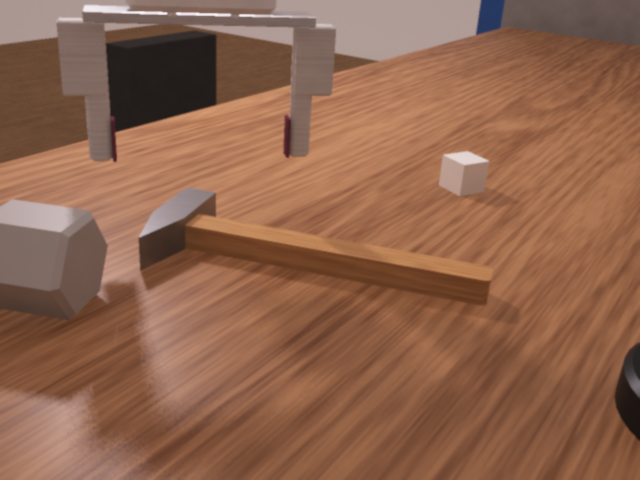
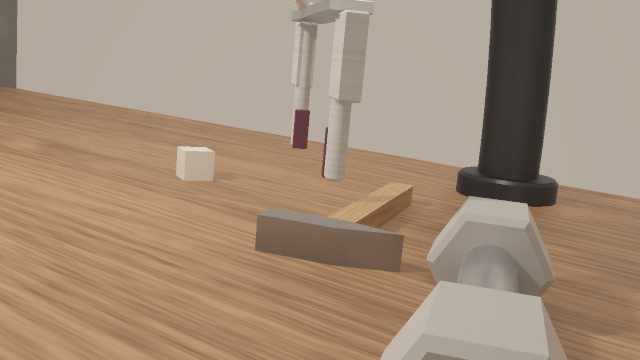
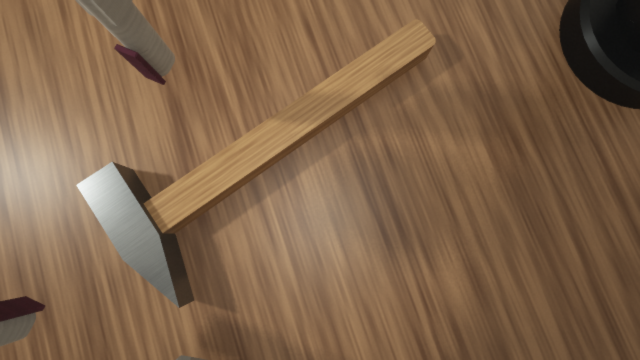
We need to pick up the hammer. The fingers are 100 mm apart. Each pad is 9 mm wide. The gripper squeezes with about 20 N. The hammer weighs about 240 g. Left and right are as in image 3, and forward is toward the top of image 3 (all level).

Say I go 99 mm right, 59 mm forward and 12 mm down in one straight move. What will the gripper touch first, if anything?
Nothing
